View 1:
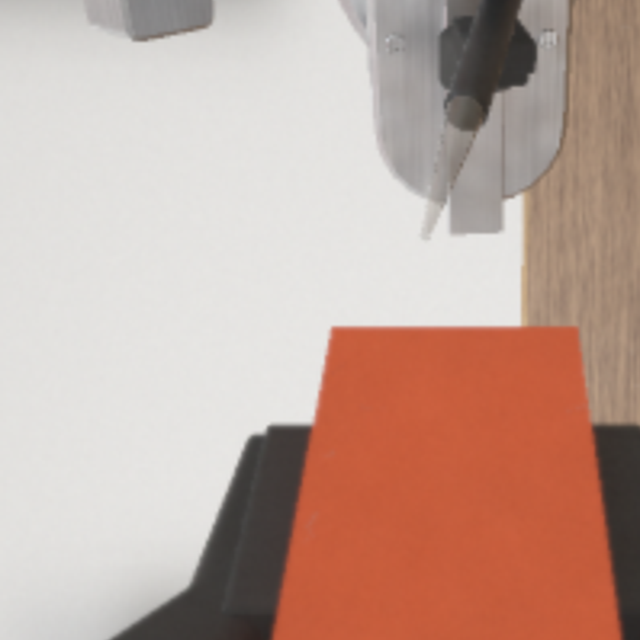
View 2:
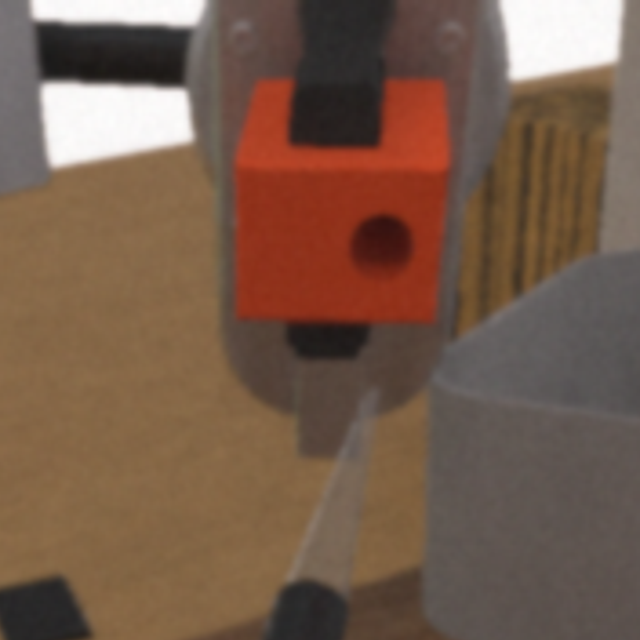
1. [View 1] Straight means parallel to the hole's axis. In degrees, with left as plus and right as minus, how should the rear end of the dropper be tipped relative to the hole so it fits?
+9°
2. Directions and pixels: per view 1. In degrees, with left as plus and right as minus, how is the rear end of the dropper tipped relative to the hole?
-9°
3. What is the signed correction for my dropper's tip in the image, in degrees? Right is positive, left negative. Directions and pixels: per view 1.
9°
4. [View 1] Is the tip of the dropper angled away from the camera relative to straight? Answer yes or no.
yes
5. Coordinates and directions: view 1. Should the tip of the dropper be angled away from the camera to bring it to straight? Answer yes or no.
no
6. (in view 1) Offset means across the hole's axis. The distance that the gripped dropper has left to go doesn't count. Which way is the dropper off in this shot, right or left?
It's off to the left.
